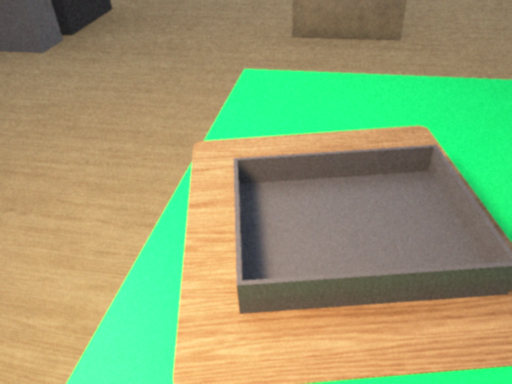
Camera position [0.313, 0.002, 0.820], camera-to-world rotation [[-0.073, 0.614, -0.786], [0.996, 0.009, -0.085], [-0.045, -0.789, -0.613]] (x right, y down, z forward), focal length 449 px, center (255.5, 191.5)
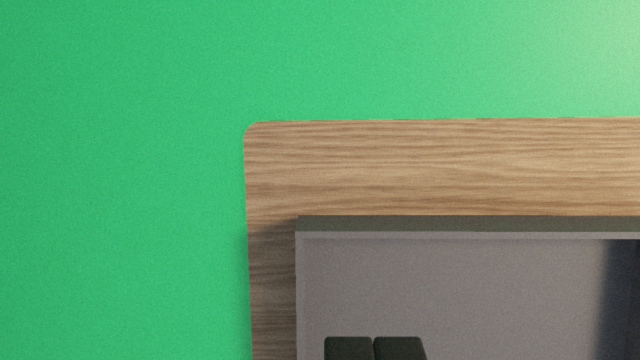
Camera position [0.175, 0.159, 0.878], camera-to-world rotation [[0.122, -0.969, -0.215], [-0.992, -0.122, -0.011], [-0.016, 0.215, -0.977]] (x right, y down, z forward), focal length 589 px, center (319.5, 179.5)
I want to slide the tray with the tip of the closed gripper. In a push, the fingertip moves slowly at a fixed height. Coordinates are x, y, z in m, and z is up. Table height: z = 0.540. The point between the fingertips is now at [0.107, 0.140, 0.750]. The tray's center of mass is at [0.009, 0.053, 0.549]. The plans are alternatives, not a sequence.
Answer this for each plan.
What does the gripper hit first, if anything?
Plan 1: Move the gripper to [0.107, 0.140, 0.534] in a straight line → The table
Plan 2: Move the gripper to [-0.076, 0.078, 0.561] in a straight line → The tray
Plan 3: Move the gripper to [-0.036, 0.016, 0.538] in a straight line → The tray
